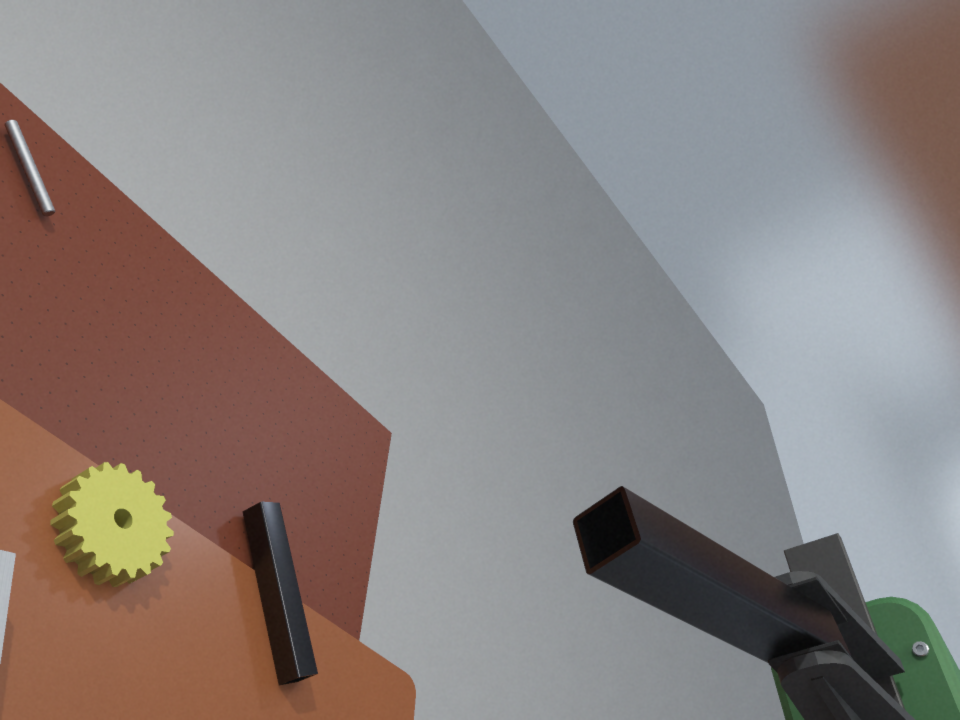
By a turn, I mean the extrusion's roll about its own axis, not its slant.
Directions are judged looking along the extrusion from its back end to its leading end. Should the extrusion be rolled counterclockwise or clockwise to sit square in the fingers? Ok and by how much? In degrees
Counterclockwise, 6.5 degrees
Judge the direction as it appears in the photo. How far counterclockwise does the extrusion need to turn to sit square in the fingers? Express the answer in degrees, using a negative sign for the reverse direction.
-6.5
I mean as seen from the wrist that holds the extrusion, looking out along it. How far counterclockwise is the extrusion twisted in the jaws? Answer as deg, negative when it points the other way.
-6.5
